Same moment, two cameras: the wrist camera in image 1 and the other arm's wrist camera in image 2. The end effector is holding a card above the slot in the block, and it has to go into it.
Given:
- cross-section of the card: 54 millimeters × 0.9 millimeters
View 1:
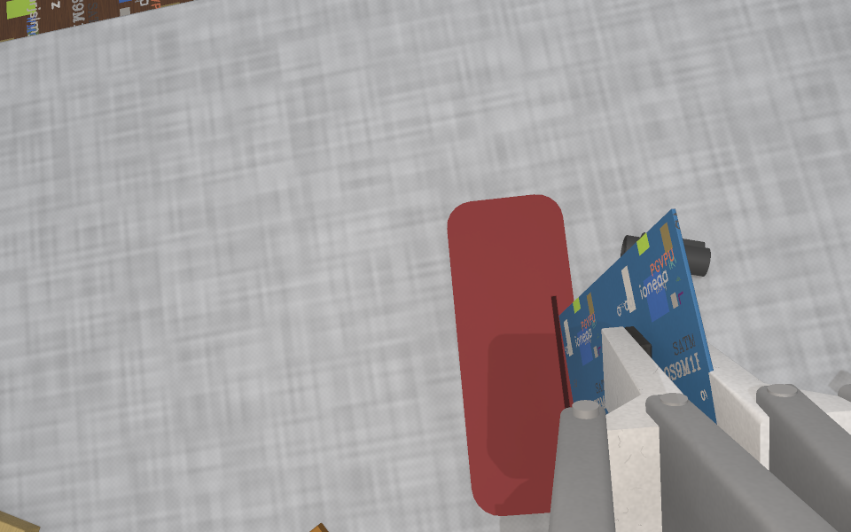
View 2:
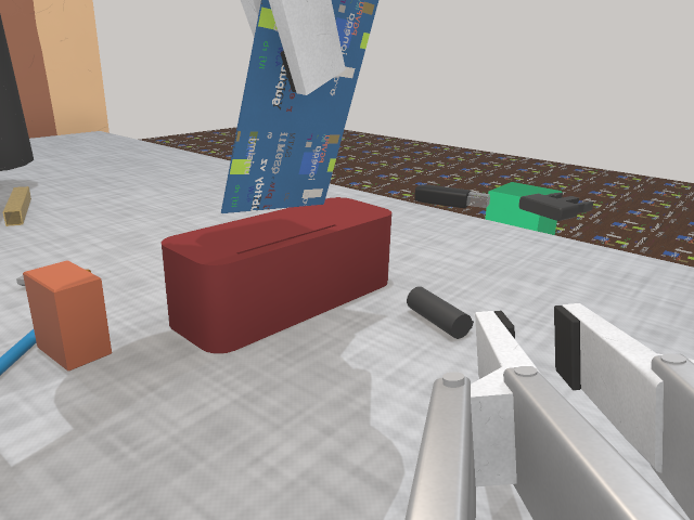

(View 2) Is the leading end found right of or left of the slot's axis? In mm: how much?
Left, 5.5 mm
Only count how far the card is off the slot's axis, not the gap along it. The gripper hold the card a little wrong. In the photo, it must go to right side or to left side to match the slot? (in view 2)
Right side
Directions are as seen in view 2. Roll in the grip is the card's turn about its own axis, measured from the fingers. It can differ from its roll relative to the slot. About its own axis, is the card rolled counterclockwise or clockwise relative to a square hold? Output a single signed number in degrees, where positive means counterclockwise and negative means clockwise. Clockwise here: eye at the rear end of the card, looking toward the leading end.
1
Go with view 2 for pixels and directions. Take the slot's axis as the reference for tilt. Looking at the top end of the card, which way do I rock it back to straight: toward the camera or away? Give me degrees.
Away from the camera, 5°
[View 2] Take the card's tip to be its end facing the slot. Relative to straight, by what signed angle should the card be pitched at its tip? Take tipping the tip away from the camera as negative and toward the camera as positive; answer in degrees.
+5°
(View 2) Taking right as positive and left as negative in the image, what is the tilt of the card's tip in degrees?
-13°
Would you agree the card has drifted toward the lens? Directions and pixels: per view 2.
Yes
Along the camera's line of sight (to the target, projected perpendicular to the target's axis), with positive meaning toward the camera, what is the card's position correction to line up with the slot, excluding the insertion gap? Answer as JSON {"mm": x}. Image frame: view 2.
{"mm": -5.6}
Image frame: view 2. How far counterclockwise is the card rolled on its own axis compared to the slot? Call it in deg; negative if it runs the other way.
1
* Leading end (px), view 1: [573, 397]
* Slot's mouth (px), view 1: [563, 374]
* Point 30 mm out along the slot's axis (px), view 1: [573, 370]
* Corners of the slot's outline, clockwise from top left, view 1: [551, 298], [556, 297], [575, 455], [570, 455]
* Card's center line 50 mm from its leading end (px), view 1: [633, 366]
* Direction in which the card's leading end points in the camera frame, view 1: [-0.10, 0.33, 0.94]
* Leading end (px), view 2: [276, 208]
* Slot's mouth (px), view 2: [290, 237]
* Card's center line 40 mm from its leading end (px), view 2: [299, 111]
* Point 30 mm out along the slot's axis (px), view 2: [289, 168]
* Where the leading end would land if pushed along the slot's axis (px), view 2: [277, 242]
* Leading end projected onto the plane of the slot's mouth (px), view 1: [568, 397]
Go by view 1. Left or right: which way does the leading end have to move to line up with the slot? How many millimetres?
Left, 1.4 mm
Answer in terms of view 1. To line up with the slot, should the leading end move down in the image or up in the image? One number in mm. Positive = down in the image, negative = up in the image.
-7.7
